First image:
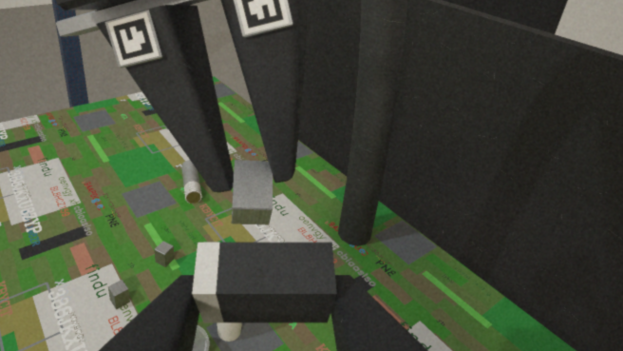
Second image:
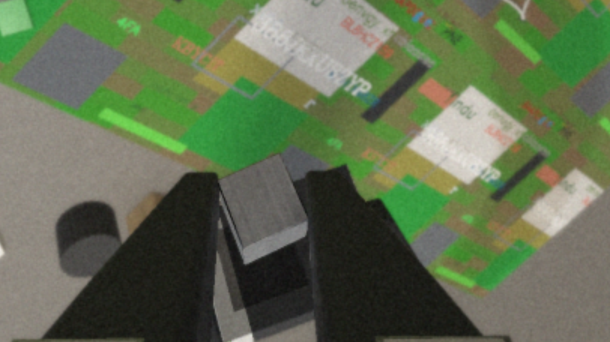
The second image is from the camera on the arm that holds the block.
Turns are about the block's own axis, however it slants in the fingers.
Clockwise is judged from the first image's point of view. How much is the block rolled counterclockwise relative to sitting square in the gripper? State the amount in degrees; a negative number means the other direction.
-23
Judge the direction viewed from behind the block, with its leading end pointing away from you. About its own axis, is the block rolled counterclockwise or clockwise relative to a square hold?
counterclockwise
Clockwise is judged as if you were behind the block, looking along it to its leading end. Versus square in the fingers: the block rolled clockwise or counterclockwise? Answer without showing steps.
counterclockwise
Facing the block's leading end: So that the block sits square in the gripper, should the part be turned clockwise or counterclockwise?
counterclockwise
